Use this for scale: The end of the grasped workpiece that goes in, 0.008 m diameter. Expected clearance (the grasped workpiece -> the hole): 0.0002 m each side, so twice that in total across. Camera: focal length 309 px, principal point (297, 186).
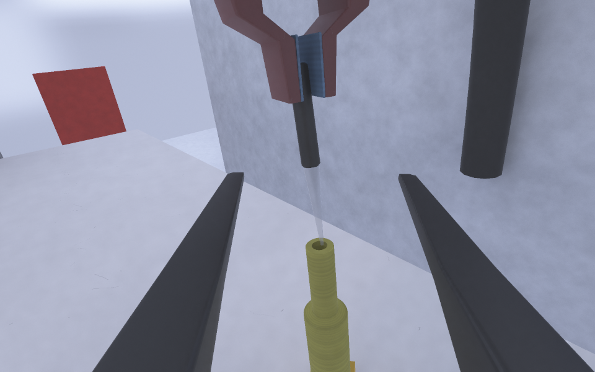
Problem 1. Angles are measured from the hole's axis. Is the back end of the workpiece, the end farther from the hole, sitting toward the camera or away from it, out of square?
Away from it
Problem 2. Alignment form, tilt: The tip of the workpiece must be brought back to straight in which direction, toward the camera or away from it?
The tip must be brought back 6° away from the camera.
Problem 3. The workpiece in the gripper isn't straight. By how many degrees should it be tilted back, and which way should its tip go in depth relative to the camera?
6°, tip away from the camera
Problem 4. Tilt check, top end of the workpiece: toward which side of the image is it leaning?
Left
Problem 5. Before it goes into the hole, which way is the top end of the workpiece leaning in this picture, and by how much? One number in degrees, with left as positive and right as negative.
3°
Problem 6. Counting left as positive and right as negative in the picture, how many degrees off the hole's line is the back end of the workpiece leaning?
3°
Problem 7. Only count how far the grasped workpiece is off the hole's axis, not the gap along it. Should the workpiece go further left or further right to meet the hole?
left
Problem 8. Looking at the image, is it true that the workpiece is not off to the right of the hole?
No
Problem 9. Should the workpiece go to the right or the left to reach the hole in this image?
The left
